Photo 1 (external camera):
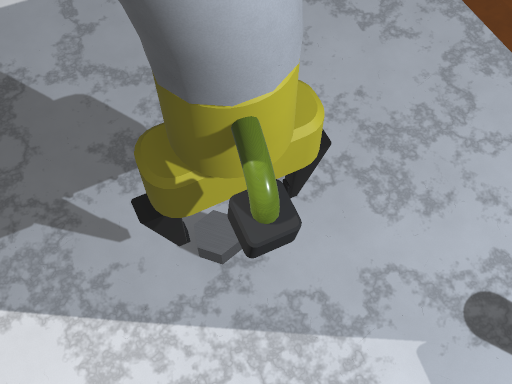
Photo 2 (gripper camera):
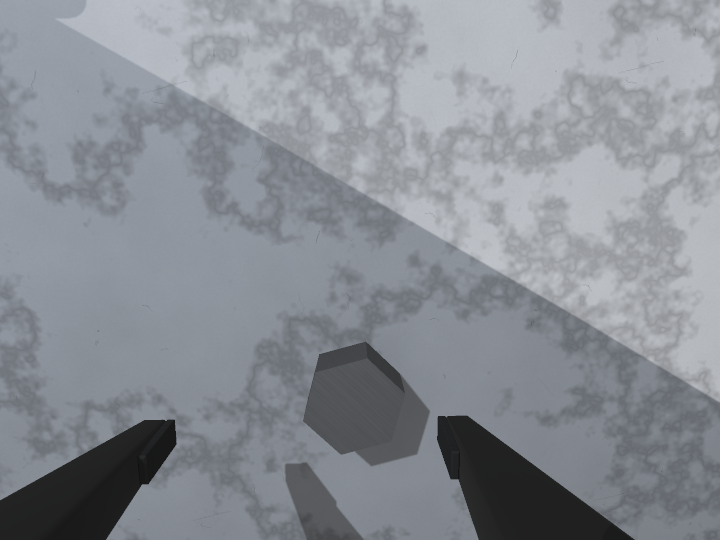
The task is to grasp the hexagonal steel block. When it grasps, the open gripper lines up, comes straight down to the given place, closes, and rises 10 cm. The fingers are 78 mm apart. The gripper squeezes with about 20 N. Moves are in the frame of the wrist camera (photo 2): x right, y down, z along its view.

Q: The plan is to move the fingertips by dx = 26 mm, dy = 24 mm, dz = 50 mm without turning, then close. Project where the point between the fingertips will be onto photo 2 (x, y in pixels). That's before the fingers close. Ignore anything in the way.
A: [383, 444]

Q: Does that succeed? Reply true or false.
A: false

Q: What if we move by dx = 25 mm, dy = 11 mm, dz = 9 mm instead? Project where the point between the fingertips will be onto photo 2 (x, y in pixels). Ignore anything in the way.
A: [389, 453]

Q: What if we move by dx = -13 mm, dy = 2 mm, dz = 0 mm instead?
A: [263, 434]
